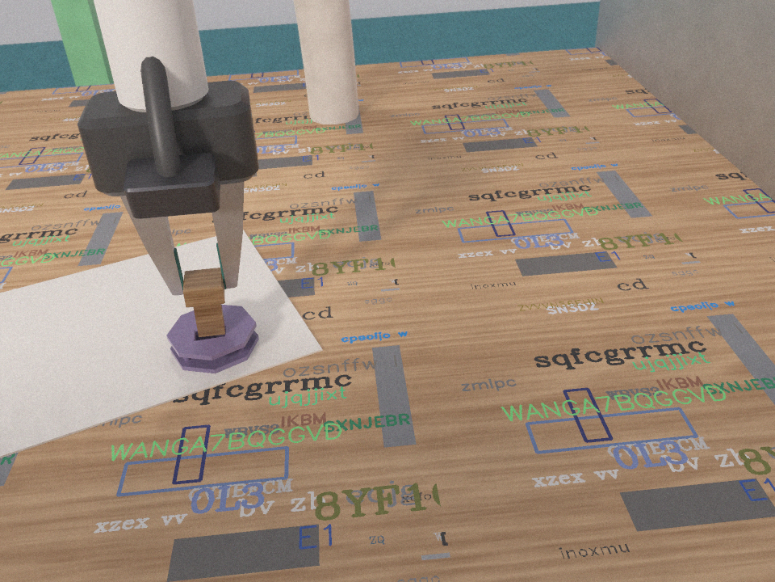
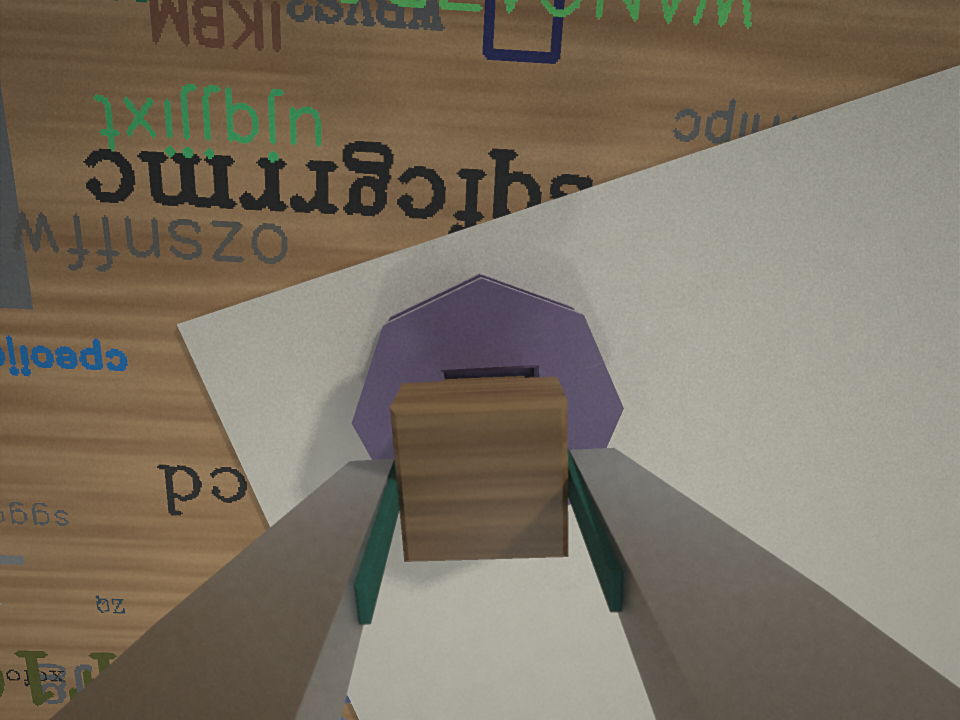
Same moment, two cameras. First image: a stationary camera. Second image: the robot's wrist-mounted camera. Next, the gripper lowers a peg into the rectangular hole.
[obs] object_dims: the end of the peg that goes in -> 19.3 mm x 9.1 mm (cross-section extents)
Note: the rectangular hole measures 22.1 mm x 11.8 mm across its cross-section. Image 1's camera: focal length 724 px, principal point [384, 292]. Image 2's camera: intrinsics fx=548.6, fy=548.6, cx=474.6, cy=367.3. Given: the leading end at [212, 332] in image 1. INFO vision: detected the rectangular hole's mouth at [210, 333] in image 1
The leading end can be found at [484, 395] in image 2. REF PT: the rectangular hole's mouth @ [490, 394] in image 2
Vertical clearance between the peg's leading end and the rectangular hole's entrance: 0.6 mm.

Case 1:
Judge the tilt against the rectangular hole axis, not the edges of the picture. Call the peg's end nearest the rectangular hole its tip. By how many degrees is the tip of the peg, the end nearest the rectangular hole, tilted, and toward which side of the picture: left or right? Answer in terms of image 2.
3° to the right

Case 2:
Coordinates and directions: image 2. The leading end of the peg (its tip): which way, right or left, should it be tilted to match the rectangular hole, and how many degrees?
Left, 3°

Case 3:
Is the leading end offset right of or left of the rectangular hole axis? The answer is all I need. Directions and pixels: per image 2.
Left

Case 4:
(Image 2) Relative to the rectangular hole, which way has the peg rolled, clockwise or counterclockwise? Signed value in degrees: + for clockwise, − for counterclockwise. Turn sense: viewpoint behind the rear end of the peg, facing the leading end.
0

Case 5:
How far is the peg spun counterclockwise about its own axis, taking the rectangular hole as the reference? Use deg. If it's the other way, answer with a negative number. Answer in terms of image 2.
0
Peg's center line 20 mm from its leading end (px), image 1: [208, 310]
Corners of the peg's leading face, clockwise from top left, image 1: [199, 330], [225, 327], [225, 334], [198, 337]
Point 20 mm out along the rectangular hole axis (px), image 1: [205, 311]
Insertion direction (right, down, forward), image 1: [0.05, 0.82, 0.57]
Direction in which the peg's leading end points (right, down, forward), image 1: [0.00, 0.83, 0.56]
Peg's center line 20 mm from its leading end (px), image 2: [483, 425]
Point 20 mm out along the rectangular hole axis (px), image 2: [495, 422]
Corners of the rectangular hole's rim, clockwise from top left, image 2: [443, 373], [535, 368], [536, 414], [446, 419]
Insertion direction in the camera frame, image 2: [-0.02, -0.24, 0.97]
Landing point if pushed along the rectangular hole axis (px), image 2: [484, 395]
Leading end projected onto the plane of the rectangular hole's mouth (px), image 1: [212, 332]

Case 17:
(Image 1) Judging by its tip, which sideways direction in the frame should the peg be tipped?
Right

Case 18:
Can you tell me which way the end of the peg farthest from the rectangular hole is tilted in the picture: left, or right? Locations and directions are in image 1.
Right
